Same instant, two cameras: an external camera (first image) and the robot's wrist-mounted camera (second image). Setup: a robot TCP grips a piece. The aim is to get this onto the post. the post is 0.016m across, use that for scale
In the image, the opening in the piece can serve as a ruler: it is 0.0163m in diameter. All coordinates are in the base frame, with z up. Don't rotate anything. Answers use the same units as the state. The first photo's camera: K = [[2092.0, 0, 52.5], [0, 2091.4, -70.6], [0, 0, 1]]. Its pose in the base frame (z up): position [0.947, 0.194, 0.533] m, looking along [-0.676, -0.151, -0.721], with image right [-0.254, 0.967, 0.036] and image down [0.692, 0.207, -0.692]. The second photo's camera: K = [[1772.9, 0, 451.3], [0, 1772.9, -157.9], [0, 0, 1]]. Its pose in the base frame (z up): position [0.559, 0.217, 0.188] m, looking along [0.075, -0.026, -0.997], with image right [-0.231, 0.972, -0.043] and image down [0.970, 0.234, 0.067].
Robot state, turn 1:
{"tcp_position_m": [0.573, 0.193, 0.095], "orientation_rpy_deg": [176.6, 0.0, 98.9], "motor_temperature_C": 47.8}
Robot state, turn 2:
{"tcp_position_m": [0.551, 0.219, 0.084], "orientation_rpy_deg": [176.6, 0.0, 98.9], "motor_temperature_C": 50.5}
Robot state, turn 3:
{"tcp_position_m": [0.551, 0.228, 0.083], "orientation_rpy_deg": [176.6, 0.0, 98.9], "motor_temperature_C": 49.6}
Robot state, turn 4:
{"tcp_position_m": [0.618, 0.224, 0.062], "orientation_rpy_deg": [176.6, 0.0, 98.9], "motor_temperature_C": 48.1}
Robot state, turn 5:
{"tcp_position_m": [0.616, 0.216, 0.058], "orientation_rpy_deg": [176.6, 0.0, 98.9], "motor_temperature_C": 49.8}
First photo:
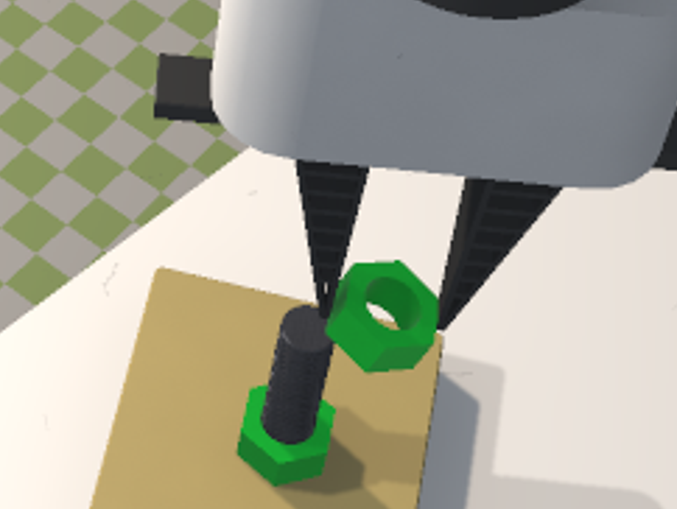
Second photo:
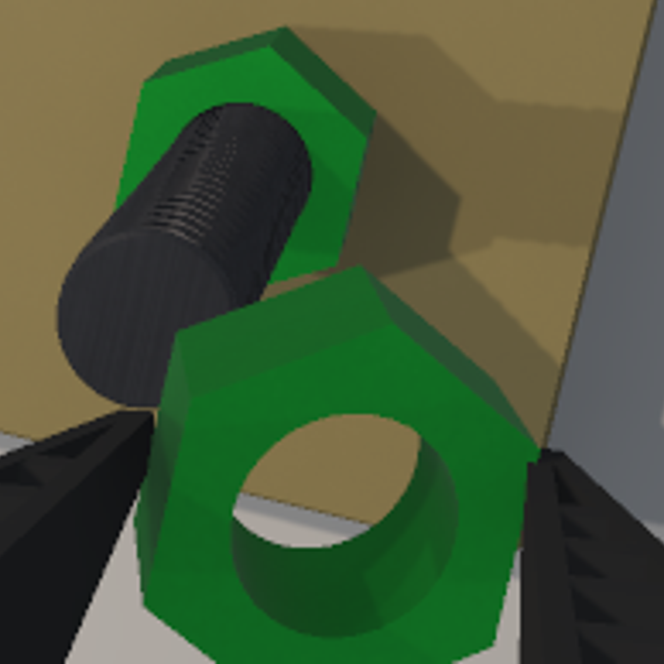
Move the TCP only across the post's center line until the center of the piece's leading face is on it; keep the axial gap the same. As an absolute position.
[0.613, 0.199, 0.058]
